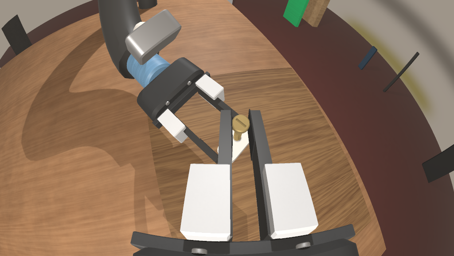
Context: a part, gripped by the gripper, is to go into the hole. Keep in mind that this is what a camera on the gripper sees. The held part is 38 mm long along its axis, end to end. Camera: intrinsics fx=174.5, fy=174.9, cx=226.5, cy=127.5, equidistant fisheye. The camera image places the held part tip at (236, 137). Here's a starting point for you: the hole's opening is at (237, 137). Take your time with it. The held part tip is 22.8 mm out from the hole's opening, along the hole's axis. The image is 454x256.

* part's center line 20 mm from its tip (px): (238, 130)
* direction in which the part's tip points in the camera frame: [-0.01, 0.29, 0.96]
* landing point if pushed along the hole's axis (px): (235, 143)
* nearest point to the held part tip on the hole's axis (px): (239, 131)
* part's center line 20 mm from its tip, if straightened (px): (238, 130)
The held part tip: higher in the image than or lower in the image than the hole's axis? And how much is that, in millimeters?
5.3 mm lower
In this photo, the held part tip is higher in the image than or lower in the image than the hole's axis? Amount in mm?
5.3 mm lower
